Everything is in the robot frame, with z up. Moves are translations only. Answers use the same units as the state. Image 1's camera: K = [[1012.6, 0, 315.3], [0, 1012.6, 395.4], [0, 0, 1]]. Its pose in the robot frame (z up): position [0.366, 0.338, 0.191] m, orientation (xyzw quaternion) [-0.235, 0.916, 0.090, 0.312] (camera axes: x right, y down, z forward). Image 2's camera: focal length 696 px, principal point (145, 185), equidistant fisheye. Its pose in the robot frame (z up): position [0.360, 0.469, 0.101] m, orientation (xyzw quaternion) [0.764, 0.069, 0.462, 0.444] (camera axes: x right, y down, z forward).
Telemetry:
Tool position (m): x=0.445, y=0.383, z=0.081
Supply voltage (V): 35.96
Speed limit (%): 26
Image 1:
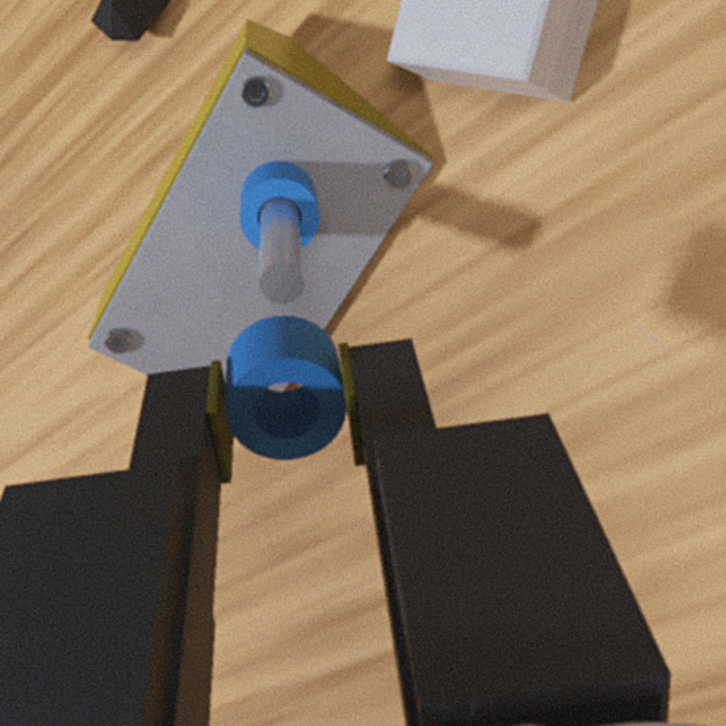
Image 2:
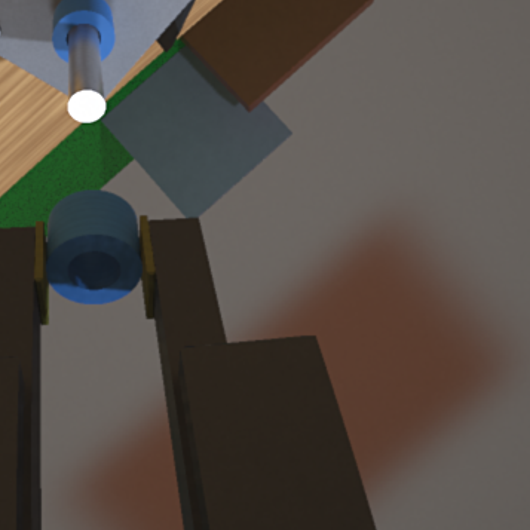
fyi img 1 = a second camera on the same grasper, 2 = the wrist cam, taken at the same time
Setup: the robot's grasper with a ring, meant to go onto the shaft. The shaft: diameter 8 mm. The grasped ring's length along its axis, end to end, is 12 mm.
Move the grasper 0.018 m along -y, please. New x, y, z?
x=0.445, y=0.365, z=0.081
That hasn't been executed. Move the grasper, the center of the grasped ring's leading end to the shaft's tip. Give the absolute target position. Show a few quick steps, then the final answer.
Now at x=0.445, y=0.383, z=0.081
Move by x=0.025, y=-0.003, z=-0.025
x: 0.445 + 0.025 = 0.470
y: 0.383 - 0.003 = 0.380
z: 0.081 - 0.025 = 0.056
Final answer: x=0.470, y=0.380, z=0.056
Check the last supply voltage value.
35.96 V
